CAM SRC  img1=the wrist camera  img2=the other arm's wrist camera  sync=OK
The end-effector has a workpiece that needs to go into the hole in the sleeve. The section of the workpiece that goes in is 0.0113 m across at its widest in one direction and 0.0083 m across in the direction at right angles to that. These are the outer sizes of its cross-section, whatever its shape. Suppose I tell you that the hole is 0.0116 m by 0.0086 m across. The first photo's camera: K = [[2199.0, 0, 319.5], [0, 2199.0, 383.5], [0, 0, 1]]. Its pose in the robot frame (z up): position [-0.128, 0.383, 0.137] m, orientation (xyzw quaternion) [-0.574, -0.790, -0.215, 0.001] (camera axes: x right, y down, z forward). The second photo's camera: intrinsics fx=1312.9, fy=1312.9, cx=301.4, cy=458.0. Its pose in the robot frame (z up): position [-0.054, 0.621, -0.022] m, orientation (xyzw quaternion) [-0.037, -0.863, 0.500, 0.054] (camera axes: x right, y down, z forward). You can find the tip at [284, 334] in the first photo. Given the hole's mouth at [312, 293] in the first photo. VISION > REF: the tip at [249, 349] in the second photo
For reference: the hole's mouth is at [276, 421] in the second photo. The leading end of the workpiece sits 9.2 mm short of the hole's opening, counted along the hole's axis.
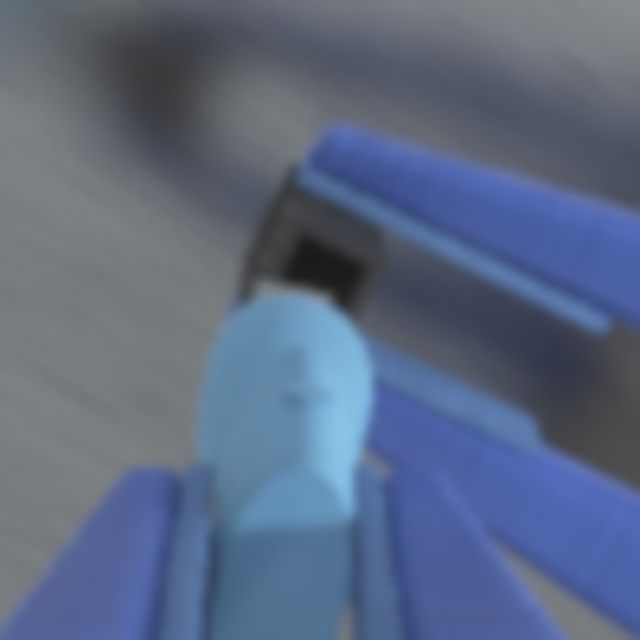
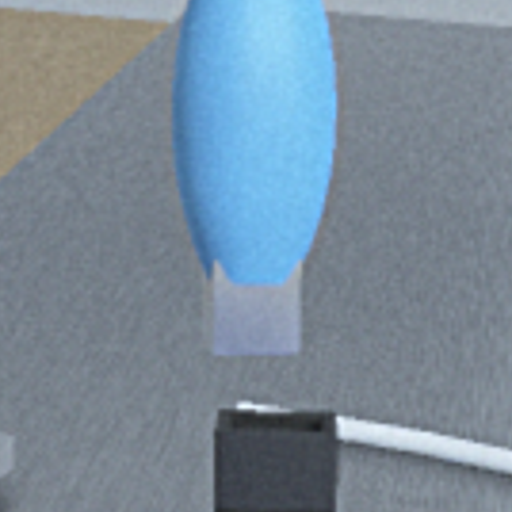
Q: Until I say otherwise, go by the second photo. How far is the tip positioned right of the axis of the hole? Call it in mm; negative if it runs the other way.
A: -3.8

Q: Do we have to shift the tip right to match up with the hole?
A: Yes

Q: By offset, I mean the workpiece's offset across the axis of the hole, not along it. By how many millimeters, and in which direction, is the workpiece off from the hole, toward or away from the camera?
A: 1.8 mm away from the camera

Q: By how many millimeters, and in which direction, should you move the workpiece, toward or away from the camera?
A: 1.8 mm toward the camera

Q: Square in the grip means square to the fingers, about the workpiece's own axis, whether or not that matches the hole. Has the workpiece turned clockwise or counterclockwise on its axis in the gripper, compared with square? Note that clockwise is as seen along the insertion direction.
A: Clockwise

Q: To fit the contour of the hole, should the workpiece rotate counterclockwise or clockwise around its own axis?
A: Clockwise

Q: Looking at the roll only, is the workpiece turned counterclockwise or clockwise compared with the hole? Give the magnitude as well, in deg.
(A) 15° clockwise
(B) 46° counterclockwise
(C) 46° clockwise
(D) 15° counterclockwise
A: D

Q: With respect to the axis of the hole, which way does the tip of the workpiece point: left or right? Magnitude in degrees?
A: 0°

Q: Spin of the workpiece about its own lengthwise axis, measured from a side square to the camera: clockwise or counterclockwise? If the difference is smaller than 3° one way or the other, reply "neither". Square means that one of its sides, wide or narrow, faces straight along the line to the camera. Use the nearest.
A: Counterclockwise
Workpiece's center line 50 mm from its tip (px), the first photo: [282, 464]
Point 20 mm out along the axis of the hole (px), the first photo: [313, 334]
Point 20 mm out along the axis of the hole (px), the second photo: [280, 270]
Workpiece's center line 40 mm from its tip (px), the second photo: [254, 31]
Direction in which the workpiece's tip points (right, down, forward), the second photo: [-0.03, 0.96, 0.26]
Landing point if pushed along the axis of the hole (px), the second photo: [248, 417]
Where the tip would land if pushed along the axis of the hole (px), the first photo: [284, 315]

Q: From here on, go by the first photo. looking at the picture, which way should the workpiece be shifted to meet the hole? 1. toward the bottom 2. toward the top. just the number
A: 2

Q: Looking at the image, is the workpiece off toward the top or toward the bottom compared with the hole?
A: It's off toward the bottom of the image.
